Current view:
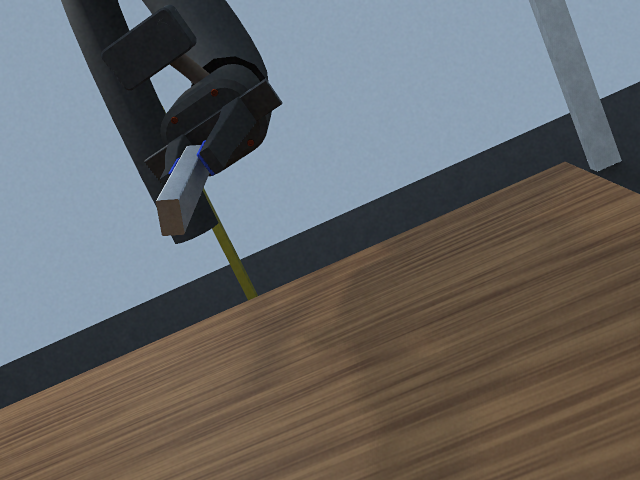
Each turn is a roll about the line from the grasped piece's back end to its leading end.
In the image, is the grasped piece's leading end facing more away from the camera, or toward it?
toward
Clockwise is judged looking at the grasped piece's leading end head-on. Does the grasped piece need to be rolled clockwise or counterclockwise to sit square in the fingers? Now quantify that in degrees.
counterclockwise, 29 degrees
